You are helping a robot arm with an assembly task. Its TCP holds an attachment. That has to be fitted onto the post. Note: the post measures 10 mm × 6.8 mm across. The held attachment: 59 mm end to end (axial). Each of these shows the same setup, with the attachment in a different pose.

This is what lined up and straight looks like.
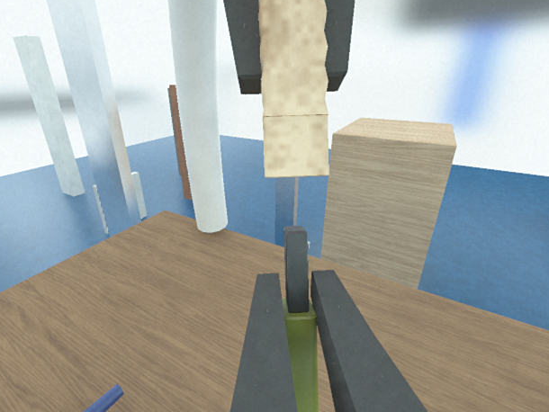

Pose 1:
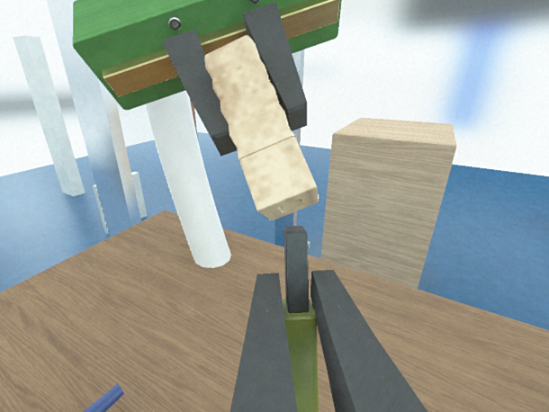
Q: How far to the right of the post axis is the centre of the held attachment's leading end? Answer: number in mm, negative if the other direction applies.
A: -1.0
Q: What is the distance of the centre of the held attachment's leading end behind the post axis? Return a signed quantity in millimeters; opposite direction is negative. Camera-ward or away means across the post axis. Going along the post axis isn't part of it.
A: -1.3
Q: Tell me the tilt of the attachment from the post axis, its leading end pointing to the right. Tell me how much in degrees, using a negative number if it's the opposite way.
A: 20
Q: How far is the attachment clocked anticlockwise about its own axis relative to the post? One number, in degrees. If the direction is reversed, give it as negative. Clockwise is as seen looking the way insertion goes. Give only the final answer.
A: -9
